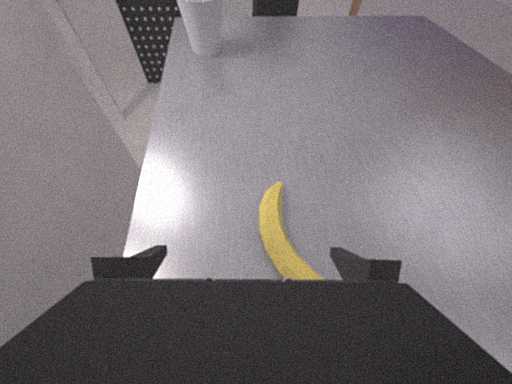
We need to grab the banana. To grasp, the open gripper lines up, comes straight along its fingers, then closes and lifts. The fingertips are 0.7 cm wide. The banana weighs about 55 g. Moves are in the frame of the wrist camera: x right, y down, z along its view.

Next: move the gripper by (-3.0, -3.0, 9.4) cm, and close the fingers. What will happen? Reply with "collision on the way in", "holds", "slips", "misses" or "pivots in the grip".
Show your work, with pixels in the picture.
Open fingertips: (175, 199) and (274, 201)
Their height above the table: 2.0 cm
Way in: a finger hits the banana at (275, 205).
Answer: collision on the way in

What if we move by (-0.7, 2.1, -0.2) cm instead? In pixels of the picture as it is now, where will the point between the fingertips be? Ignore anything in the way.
(239, 282)

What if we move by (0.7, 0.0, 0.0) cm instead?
(260, 250)

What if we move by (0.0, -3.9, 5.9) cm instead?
(251, 192)

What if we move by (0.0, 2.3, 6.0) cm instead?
(251, 256)

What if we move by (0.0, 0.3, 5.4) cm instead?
(251, 237)

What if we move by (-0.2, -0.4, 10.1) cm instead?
(250, 223)

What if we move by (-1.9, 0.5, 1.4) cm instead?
(224, 251)

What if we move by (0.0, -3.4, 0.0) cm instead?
(249, 200)
